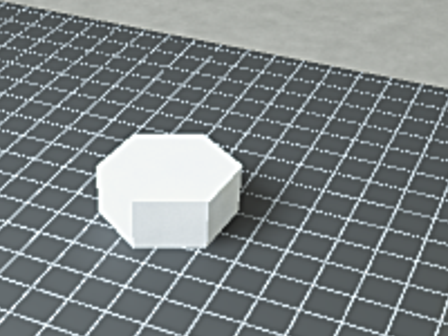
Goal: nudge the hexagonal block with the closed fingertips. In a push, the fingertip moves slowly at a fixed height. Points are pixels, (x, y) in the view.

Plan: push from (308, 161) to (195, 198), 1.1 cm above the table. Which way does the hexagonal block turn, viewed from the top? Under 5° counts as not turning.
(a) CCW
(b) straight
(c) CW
c
